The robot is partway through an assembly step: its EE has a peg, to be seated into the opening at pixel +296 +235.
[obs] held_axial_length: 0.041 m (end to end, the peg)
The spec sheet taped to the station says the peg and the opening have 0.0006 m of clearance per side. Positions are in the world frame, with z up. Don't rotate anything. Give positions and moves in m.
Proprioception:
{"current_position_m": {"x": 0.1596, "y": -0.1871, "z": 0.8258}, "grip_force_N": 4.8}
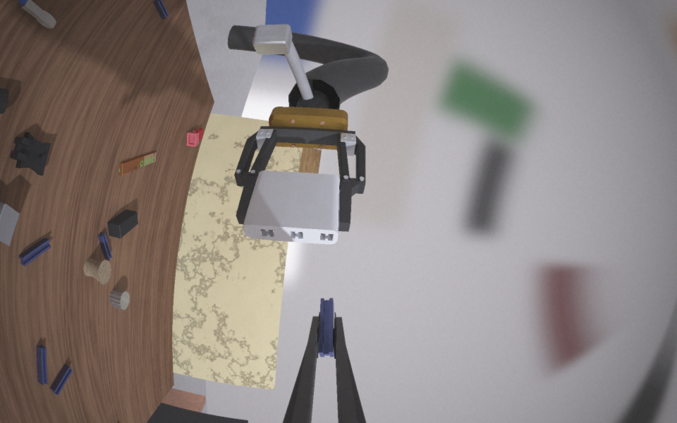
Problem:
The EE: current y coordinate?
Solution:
-0.1871 m
